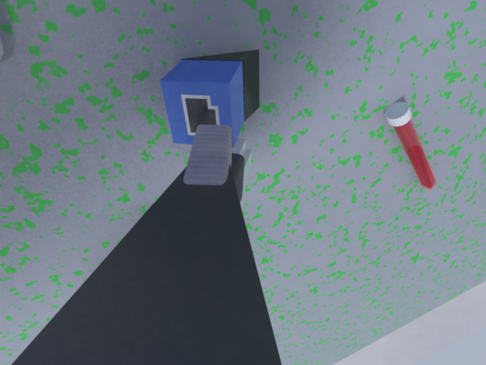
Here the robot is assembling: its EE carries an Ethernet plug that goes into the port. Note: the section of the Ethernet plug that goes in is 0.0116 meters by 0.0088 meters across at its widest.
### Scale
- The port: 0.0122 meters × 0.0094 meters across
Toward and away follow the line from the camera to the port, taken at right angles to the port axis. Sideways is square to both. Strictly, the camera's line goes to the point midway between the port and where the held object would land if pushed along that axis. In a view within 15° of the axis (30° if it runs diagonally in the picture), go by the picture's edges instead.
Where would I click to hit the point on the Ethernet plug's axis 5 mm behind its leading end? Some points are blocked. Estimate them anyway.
(232, 160)

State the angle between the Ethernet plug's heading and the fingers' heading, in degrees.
14

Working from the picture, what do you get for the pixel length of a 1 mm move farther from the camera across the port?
2.6

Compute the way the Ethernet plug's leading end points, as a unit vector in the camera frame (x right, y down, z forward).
[0.19, -0.50, 0.84]

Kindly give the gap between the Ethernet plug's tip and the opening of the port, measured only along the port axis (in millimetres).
2.3

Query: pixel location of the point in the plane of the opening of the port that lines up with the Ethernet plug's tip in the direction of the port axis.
(236, 149)

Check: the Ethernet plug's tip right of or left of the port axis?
Right

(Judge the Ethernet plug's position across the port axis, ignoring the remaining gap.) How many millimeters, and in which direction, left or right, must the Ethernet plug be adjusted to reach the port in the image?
16.1 mm, left

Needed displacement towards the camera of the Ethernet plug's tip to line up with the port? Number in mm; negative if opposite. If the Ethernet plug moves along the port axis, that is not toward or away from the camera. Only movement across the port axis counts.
+4.9

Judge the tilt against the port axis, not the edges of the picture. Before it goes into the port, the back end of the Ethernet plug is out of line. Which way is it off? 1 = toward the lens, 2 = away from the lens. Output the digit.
1

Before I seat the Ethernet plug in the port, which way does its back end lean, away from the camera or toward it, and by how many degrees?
Toward the camera, by 8 degrees.

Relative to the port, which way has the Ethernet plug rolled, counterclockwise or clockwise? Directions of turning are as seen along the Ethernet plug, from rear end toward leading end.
Clockwise

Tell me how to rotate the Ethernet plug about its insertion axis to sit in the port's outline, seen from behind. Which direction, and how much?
Counterclockwise, 4 degrees
